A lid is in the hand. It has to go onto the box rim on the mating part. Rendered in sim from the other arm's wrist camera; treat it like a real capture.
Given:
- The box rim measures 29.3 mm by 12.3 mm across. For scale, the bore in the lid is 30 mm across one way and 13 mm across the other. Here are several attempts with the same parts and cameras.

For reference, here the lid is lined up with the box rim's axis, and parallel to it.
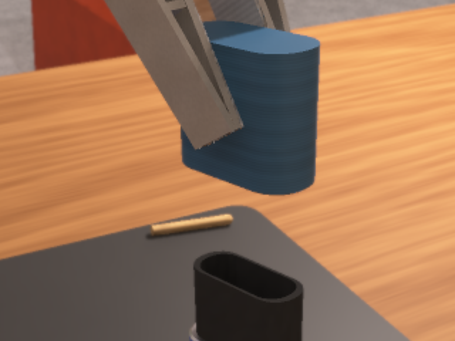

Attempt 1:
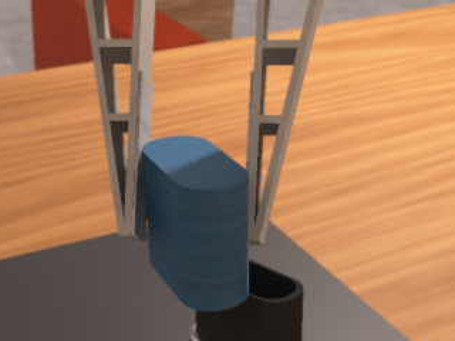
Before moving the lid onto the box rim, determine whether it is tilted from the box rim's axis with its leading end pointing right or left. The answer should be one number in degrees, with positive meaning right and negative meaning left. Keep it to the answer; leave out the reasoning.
0

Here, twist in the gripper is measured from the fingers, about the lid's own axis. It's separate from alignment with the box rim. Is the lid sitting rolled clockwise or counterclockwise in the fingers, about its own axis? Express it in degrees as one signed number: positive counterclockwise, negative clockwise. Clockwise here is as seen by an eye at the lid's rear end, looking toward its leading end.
31

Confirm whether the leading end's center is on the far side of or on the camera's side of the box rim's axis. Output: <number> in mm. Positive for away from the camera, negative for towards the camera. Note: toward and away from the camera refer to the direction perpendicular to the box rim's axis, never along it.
-0.5

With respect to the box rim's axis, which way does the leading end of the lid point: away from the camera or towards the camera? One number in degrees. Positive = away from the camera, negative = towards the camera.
0

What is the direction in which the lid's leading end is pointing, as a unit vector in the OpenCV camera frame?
[0.03, 0.86, 0.51]

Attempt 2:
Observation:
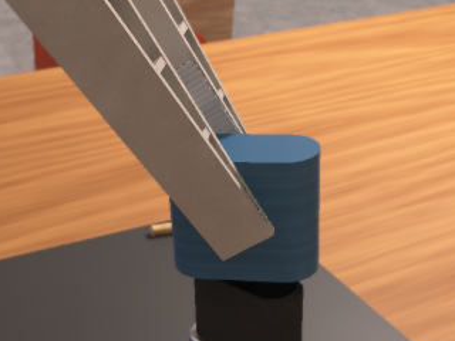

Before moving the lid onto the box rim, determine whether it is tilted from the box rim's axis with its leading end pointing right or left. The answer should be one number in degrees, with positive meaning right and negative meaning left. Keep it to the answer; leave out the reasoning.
2

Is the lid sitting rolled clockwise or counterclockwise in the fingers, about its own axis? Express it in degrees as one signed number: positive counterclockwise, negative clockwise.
-4

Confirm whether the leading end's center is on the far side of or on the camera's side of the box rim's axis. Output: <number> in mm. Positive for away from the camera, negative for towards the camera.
0.3

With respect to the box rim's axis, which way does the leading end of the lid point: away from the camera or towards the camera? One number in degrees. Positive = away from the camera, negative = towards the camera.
1

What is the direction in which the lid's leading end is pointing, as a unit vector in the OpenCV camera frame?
[0.06, 0.85, 0.53]

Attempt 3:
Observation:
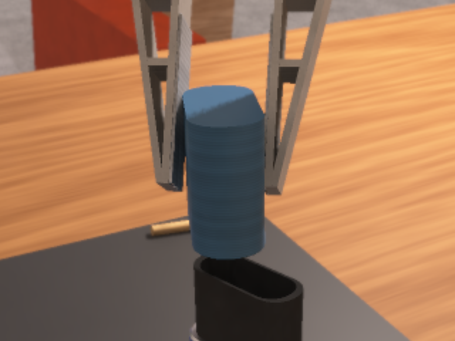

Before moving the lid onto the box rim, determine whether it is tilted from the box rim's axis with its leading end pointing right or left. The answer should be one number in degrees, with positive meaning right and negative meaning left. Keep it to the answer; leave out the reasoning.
0

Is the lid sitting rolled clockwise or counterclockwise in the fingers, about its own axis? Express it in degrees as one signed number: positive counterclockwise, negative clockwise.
14

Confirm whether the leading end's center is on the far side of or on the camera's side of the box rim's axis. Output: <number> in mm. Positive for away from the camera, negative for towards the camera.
1.1

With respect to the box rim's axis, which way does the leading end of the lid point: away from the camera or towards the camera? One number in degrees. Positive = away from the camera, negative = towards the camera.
-3

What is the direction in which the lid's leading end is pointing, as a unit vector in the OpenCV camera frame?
[0.04, 0.88, 0.47]

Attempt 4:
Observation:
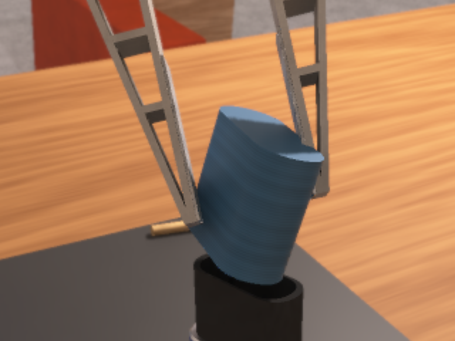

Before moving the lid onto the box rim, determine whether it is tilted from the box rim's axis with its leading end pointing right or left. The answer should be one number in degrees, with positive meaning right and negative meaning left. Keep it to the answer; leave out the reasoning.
-17

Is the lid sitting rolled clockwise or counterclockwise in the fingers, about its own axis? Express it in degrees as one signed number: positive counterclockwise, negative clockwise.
19

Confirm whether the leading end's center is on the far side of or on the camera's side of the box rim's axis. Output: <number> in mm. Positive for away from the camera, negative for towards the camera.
0.6

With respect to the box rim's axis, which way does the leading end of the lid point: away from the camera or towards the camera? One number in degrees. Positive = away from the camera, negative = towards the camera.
-5

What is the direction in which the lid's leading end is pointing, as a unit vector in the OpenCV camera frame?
[-0.27, 0.86, 0.43]

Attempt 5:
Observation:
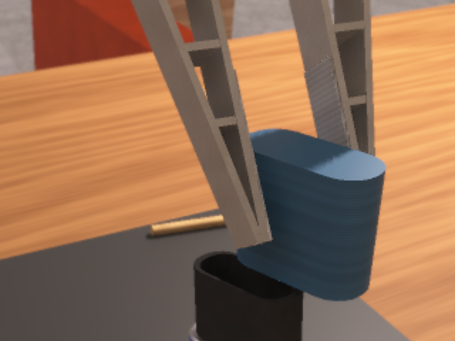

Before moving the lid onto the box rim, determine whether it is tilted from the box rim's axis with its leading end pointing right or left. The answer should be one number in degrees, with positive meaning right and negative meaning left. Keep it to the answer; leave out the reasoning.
-3

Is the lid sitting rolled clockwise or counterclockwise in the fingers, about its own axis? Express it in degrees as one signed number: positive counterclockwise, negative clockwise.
26

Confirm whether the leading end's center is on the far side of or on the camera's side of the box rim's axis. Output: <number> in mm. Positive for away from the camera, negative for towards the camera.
-0.2

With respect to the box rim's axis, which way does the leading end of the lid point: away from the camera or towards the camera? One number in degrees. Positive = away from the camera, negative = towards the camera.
2

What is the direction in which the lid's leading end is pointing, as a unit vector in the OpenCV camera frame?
[-0.02, 0.84, 0.54]

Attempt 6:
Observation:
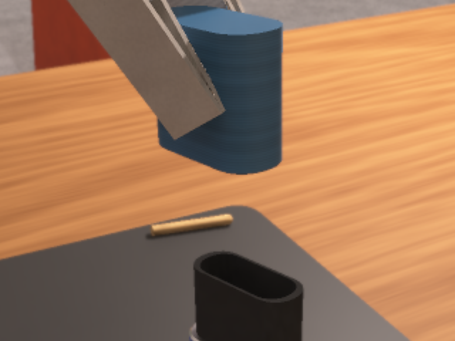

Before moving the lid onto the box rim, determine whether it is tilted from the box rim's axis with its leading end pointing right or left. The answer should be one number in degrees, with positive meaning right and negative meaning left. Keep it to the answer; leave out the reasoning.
1

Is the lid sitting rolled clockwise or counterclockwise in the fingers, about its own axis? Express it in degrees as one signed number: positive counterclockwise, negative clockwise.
-27

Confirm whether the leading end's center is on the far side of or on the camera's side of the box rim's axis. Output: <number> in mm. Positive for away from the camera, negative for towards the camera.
6.4

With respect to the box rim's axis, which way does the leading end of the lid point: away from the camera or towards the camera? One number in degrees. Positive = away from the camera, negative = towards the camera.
-1

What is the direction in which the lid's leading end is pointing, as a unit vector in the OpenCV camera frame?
[0.04, 0.86, 0.50]

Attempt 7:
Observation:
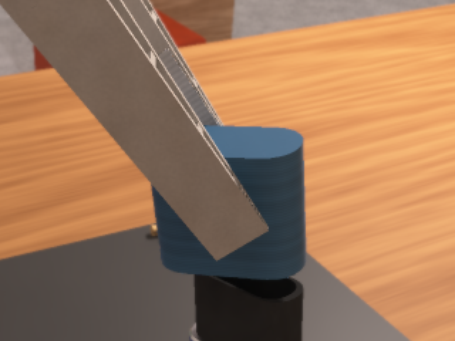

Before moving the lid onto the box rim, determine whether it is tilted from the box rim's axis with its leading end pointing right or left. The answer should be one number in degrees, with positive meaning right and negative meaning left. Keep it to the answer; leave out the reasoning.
3

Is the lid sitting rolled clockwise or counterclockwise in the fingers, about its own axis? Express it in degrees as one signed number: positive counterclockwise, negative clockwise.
-19

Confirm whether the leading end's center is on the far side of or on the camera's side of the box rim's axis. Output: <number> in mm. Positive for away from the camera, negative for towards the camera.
-3.2

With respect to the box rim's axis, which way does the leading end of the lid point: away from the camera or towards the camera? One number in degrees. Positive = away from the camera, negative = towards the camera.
3

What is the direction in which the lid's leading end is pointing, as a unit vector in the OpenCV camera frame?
[0.09, 0.83, 0.55]
